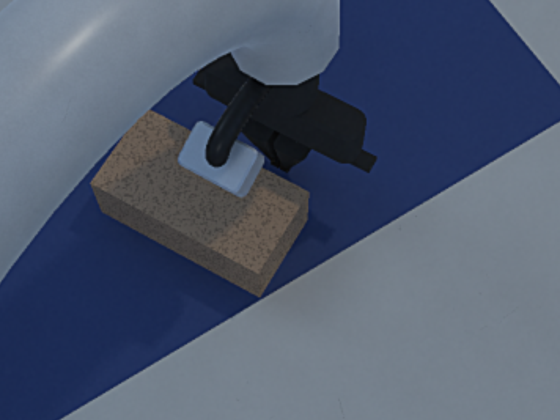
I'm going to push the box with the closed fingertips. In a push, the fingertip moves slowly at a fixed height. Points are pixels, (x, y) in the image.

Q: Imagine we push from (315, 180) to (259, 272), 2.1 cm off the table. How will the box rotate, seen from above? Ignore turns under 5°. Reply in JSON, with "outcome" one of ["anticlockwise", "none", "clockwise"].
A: {"outcome": "clockwise"}
